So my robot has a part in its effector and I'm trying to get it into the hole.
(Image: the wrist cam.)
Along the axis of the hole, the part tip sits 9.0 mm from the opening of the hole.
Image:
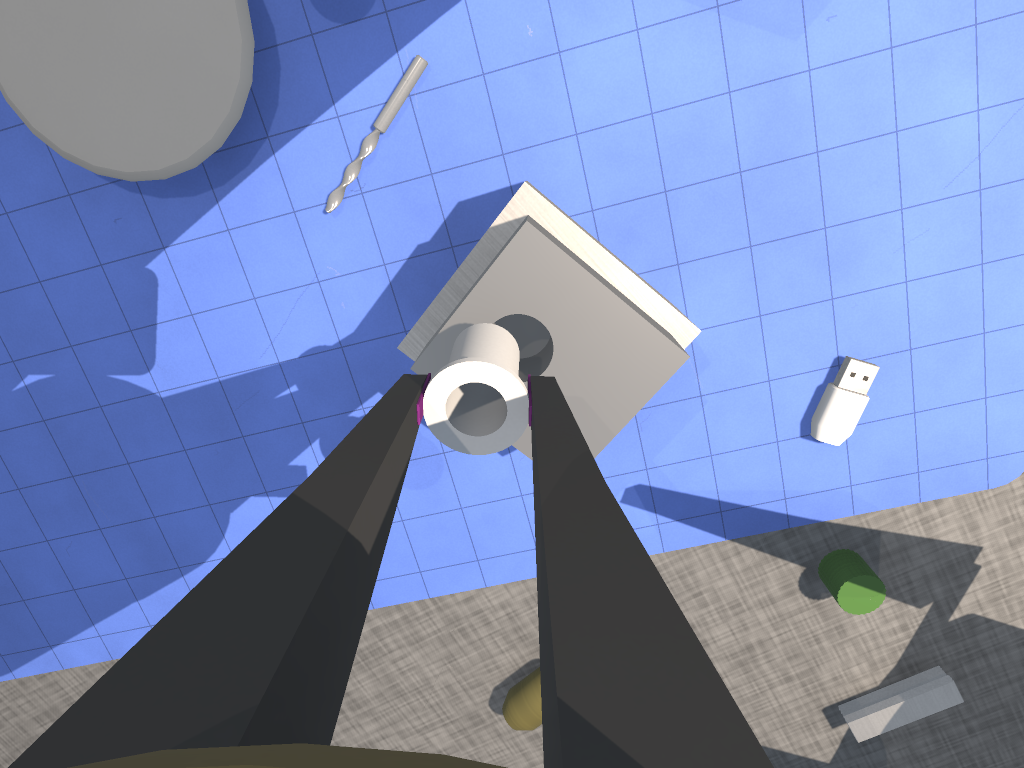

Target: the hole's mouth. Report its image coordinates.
(518, 348)
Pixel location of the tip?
(486, 354)
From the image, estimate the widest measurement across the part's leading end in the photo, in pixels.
67 px
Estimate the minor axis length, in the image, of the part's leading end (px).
60 px
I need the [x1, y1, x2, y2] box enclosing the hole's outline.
[482, 314, 553, 382]
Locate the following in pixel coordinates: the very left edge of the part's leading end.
(453, 348)
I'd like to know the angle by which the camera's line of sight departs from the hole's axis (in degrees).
15 deg
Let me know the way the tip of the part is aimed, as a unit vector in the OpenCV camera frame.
[0.04, -0.46, 0.89]
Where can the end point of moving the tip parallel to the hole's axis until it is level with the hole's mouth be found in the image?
(488, 345)
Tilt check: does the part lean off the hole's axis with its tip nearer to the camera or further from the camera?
Nearer
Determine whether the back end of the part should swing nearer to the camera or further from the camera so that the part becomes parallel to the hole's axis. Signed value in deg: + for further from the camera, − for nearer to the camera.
-9
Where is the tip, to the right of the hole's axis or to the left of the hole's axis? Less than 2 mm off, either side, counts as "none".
Left
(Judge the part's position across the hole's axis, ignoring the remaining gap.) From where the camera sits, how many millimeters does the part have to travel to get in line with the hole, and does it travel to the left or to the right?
8.3 mm, to the right
